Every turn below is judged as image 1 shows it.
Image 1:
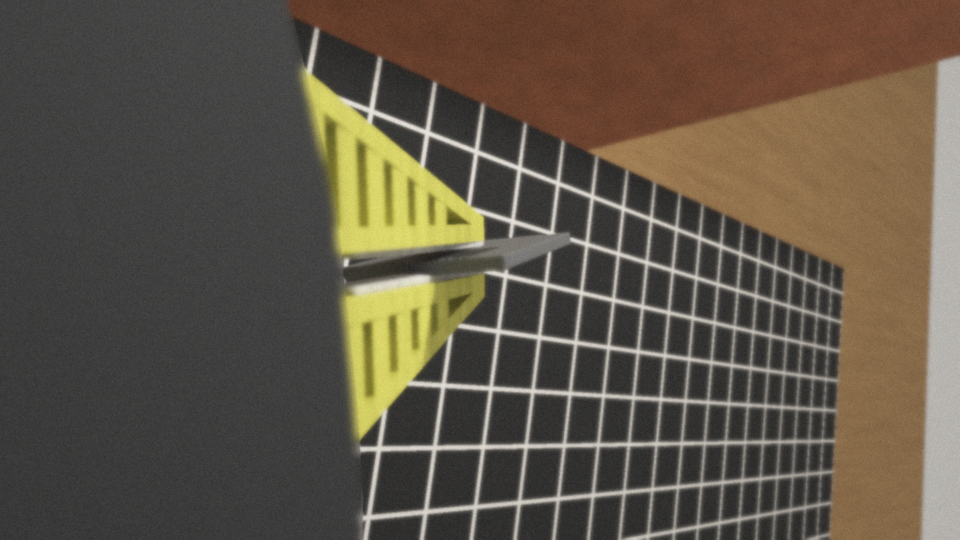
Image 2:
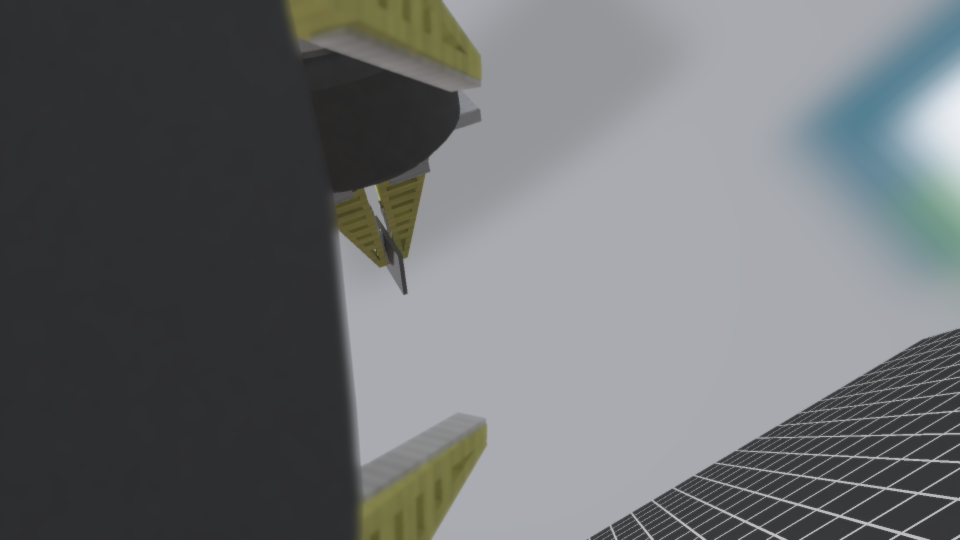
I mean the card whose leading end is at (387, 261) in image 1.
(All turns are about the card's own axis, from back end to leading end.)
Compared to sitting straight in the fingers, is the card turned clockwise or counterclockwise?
Counterclockwise
